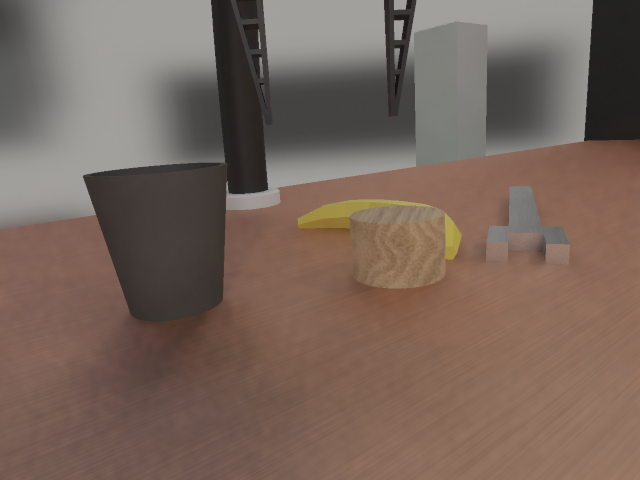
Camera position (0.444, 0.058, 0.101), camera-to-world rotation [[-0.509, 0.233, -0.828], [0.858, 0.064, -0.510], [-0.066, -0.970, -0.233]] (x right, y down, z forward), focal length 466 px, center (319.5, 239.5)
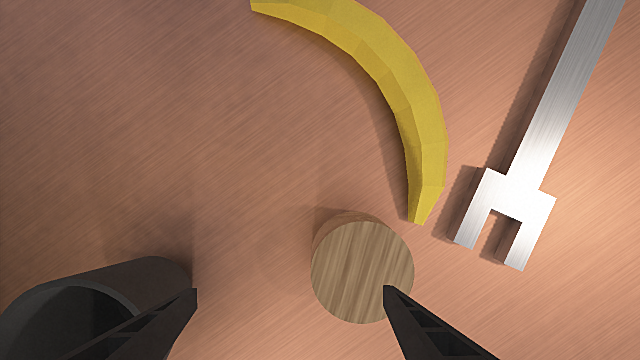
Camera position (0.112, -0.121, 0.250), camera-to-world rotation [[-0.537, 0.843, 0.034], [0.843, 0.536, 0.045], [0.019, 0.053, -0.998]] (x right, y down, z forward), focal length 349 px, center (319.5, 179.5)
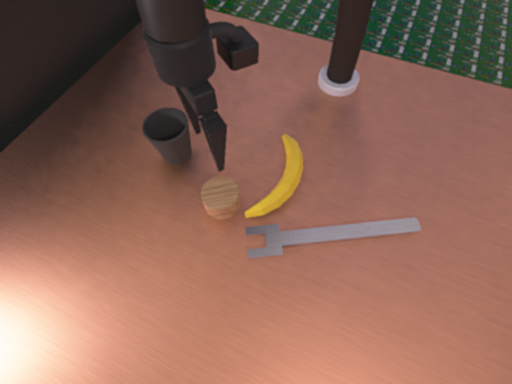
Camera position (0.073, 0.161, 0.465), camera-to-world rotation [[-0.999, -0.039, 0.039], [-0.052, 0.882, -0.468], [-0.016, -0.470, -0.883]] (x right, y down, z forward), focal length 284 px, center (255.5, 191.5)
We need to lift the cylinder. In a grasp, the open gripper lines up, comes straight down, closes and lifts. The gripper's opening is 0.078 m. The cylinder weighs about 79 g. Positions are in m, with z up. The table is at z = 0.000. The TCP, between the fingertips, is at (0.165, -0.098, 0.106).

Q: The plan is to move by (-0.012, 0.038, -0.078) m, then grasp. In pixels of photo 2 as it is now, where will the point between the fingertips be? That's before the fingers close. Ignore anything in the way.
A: (357, 265)

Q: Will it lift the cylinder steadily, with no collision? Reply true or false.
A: true
